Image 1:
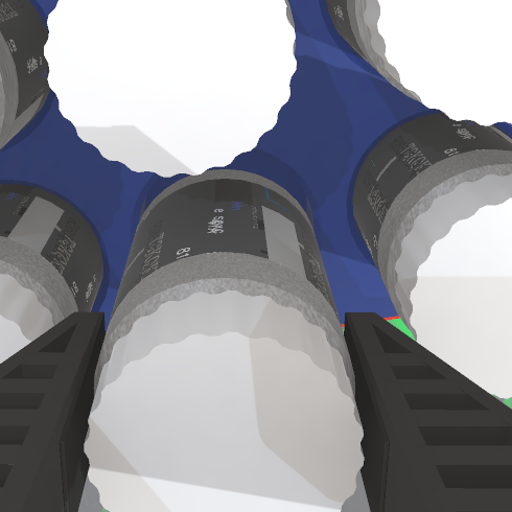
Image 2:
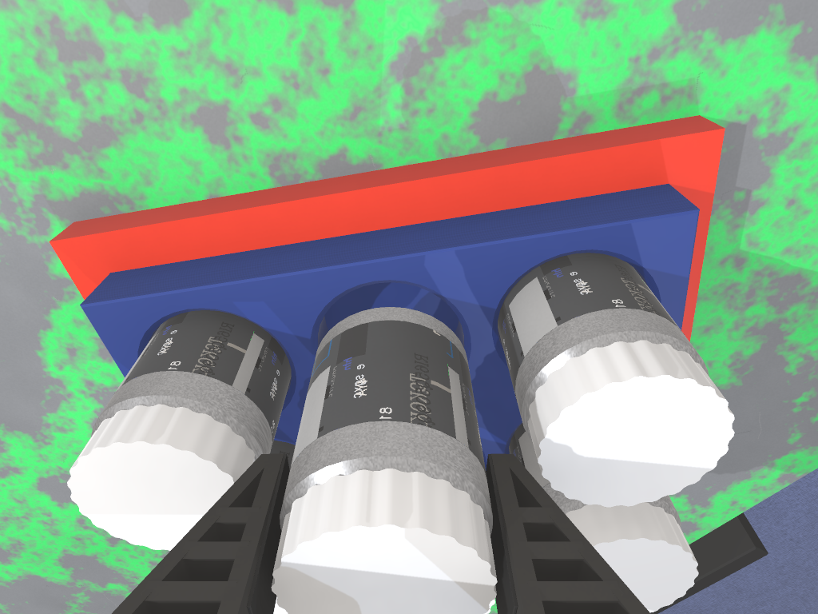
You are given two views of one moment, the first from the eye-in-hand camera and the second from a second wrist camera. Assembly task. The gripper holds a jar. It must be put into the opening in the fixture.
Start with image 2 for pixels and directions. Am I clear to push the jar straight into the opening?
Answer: Yes. It's lined up and straight, so guide it straight in.
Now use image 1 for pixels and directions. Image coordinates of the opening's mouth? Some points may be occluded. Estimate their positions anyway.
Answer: (226, 235)
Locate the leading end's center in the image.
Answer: (224, 252)
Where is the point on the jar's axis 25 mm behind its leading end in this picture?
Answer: (224, 304)
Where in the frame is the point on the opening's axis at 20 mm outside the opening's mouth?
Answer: (226, 272)
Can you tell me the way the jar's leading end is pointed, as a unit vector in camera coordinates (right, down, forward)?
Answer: [0.00, -0.27, 0.96]
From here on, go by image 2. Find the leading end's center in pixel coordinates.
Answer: (391, 366)
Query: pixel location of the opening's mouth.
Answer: (390, 349)
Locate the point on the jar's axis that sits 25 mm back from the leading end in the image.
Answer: (389, 427)
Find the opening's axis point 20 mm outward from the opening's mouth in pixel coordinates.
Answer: (389, 392)
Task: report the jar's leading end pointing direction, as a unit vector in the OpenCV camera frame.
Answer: [0.00, -0.55, 0.83]
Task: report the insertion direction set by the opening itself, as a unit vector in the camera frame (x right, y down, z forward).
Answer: [0.00, -0.56, 0.83]
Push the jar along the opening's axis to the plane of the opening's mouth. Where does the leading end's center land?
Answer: (392, 348)
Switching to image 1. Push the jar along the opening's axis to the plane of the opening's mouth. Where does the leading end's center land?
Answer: (224, 236)
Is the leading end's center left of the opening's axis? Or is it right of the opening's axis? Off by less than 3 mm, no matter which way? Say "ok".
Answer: ok
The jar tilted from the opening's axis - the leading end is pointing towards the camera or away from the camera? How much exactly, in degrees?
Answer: 0°
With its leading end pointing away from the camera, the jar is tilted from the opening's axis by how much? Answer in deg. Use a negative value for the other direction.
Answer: 0
